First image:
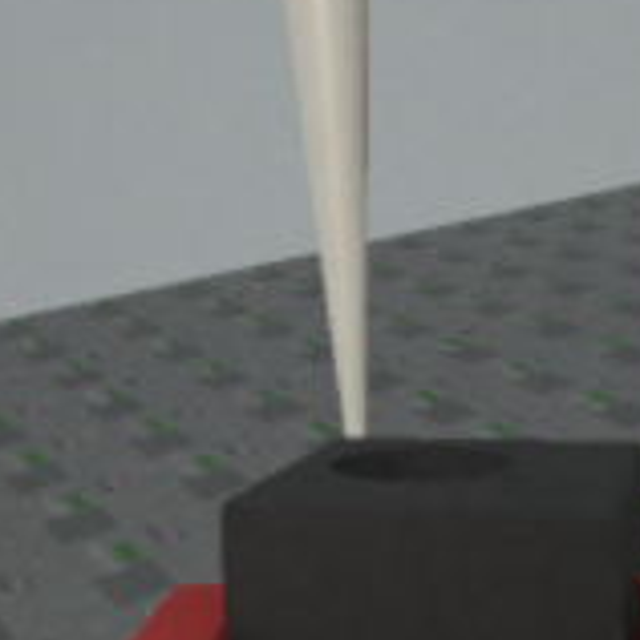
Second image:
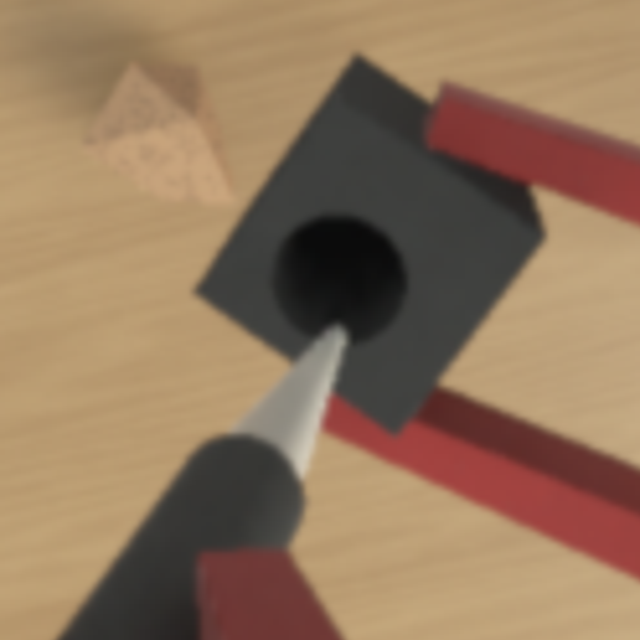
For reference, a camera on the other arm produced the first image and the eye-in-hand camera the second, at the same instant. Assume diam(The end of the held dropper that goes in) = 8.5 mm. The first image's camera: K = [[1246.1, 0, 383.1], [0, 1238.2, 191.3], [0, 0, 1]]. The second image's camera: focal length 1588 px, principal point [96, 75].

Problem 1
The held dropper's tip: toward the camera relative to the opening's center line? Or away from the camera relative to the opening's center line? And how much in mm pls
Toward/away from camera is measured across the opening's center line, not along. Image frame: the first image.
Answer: Toward, 1.8 mm
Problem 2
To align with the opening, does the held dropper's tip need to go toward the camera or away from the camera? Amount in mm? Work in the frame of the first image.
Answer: Away, 1.8 mm
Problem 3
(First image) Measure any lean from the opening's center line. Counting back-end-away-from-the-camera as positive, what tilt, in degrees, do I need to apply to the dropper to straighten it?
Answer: -5 degrees
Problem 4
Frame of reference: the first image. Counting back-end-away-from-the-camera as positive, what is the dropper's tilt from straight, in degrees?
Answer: 5 degrees
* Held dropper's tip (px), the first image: [356, 435]
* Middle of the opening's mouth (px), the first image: [421, 462]
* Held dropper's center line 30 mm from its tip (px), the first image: [331, 73]
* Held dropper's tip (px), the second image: [336, 334]
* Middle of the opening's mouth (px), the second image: [338, 280]
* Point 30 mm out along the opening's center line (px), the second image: [318, 355]
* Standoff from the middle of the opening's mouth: 2.7 mm
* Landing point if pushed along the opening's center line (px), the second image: [338, 328]
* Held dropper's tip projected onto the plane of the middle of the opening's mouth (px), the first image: [357, 468]
